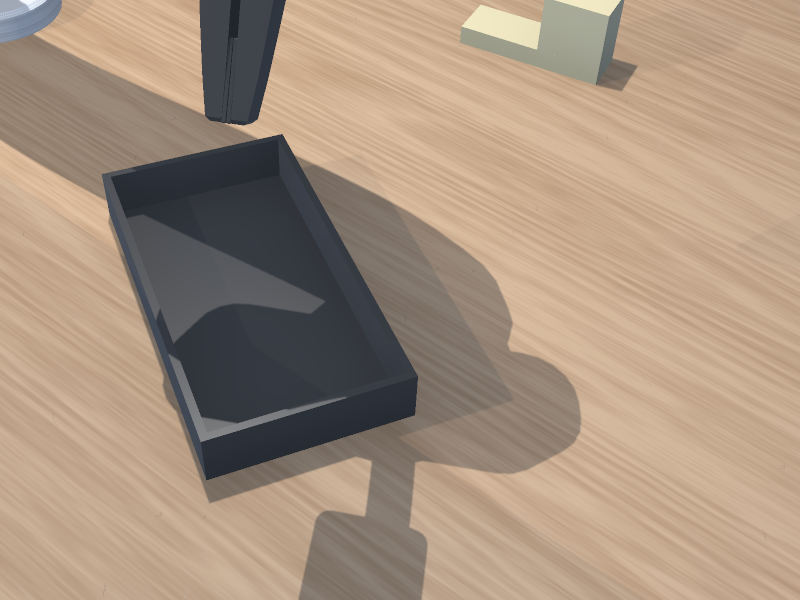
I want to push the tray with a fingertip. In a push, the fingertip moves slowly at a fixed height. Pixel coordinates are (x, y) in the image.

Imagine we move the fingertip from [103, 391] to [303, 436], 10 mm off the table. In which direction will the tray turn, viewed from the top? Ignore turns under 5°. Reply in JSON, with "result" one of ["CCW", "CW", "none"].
{"result": "CCW"}
